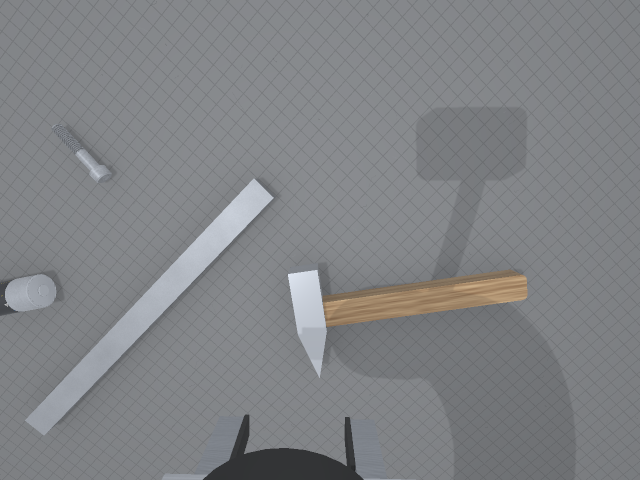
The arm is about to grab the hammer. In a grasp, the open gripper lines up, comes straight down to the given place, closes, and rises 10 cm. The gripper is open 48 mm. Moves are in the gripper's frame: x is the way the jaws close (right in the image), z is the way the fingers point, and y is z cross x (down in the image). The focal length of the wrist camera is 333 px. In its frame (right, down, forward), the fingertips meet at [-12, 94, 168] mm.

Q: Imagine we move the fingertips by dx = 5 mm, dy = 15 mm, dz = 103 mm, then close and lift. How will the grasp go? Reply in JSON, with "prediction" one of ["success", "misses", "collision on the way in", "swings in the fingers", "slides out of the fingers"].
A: {"prediction": "success"}
